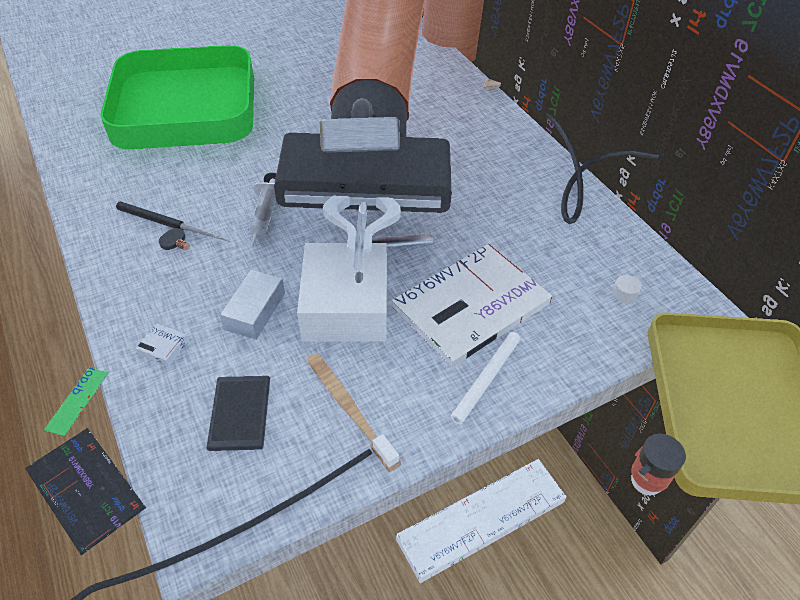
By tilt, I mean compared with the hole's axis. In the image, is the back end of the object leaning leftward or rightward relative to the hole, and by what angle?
Rightward, 5.7°
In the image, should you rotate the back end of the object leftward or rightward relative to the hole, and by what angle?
Leftward, 5.7°
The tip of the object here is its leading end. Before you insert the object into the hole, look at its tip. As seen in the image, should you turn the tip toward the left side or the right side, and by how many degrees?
The right side, 5.7 degrees
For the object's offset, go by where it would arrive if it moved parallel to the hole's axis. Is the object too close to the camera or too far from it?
Too far
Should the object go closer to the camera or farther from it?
Closer
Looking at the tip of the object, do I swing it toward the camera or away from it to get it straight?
Toward
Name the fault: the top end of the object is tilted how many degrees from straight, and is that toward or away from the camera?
4.5 degrees toward the camera
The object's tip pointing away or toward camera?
away
